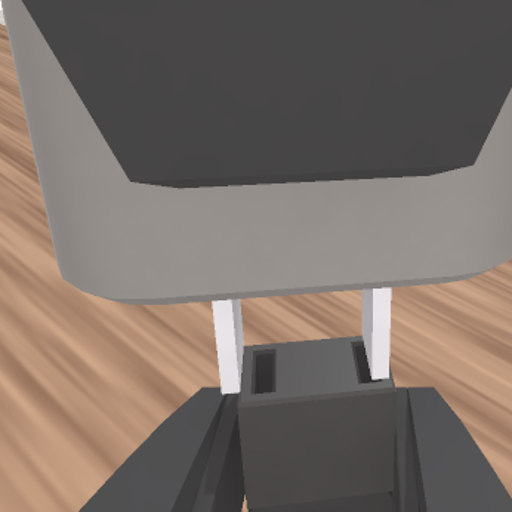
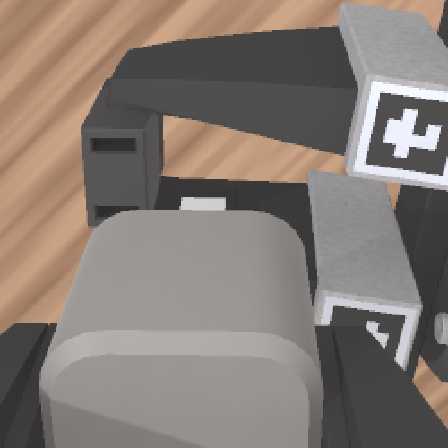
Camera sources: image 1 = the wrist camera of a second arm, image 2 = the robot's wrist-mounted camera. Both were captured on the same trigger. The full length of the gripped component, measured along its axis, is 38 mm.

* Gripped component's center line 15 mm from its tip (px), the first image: (299, 215)

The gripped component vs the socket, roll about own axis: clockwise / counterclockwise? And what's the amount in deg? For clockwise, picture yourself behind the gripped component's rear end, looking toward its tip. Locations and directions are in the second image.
0 deg
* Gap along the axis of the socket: 1.38 cm
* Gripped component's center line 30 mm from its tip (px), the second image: (188, 405)
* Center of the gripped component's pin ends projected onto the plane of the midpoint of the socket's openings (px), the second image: (209, 189)

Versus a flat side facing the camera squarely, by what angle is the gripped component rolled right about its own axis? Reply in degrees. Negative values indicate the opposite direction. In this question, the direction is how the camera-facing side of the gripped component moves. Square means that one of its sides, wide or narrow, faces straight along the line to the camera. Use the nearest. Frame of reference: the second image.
-5
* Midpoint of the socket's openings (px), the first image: (315, 365)
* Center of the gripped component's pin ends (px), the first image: (305, 363)

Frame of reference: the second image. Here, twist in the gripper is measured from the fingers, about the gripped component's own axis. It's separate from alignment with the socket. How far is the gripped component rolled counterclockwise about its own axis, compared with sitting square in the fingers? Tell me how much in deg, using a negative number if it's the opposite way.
0

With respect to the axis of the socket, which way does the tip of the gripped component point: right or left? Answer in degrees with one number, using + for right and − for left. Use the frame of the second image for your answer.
0
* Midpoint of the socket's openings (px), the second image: (115, 180)
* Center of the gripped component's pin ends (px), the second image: (204, 238)
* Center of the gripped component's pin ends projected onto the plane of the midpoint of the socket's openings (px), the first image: (309, 476)
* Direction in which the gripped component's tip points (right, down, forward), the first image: [0.00, 0.93, 0.36]
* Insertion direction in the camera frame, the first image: [0.00, 0.93, 0.36]

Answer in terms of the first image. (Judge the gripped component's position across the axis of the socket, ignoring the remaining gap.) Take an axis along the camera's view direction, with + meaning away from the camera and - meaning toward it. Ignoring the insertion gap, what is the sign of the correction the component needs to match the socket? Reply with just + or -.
+

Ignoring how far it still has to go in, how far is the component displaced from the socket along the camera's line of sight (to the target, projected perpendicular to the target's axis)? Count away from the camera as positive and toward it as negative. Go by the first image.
-15.7 mm
